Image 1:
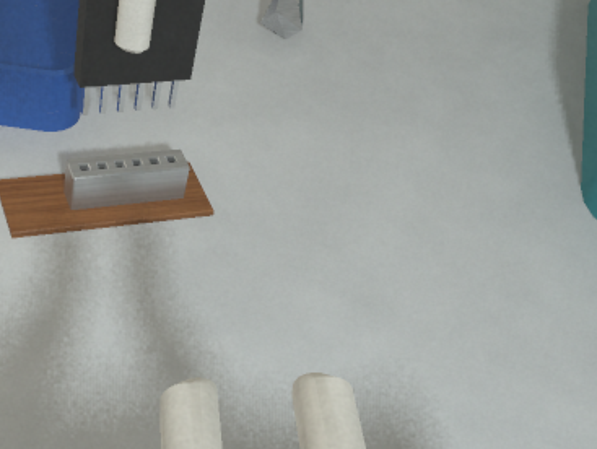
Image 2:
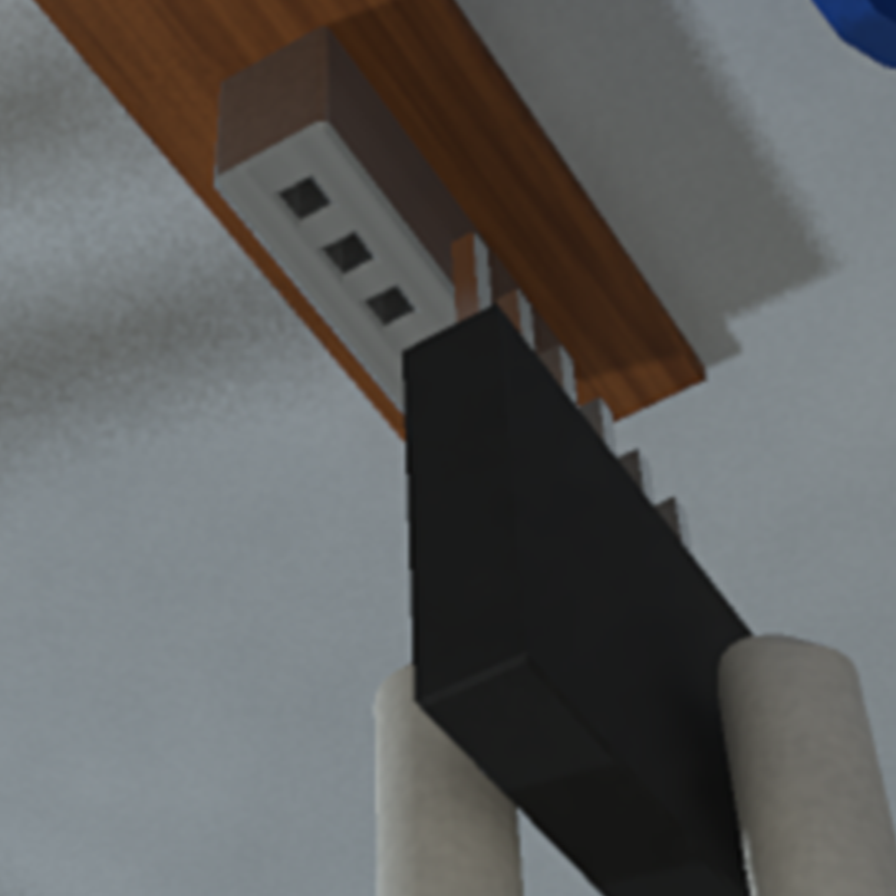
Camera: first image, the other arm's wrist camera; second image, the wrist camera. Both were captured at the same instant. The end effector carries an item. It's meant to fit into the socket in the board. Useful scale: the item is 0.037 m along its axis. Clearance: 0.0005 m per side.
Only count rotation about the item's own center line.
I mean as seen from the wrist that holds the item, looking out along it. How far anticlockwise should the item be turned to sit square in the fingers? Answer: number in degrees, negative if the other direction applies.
-30
